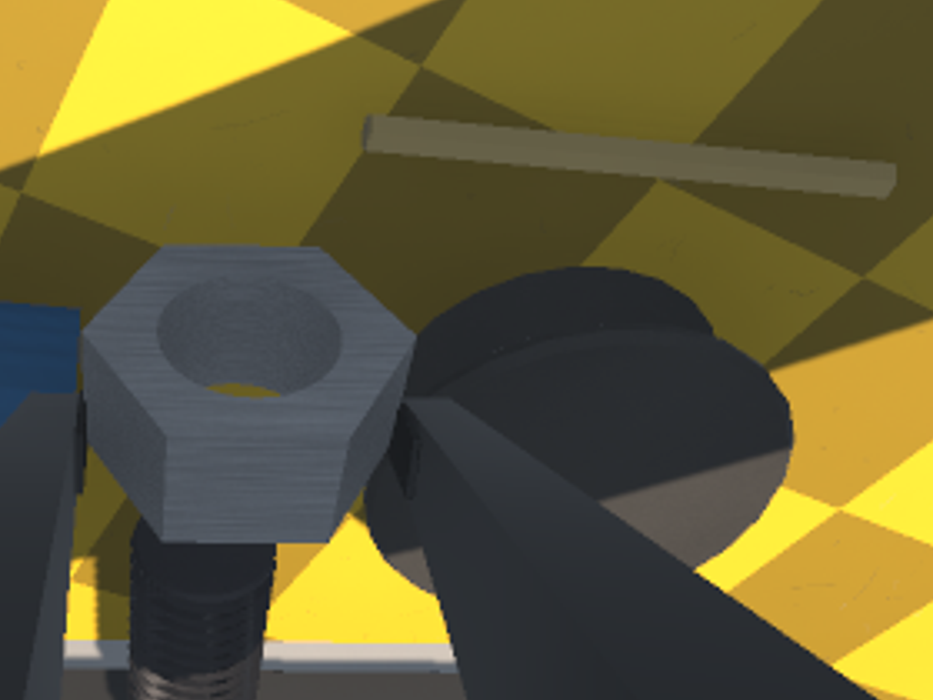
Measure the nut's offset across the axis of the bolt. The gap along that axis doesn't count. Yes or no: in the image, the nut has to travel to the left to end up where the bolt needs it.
Yes
